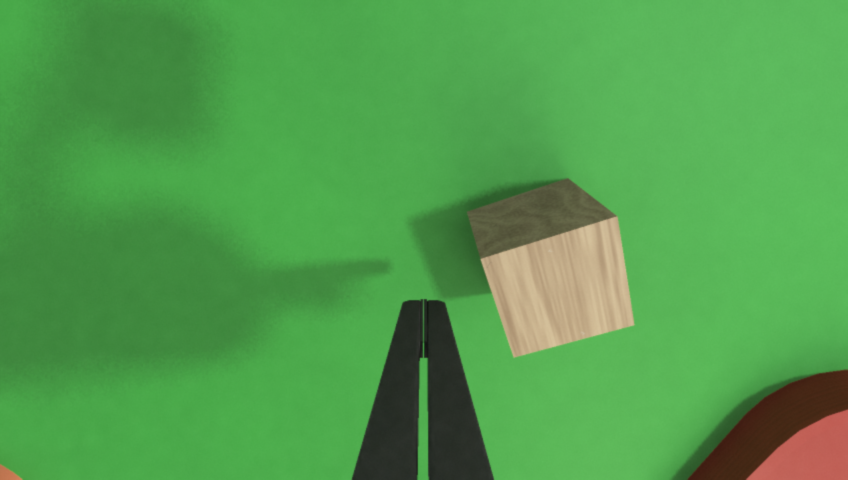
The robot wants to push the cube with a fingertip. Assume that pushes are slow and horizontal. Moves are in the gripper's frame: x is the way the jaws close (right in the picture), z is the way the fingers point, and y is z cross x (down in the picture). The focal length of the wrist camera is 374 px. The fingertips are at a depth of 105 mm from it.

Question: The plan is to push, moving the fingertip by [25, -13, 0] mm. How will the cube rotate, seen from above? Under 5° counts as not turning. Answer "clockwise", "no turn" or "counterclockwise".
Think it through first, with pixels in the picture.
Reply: The push goes from [423, 306] to [518, 267].
In the picture, it goes mostly right.
The center of mass is at [542, 262]. Projected to the push's height, it's at [554, 282].
The push's line passes above the center of mass.
Pushing right, above the center of mass, turns it clockwise.
Answer: clockwise
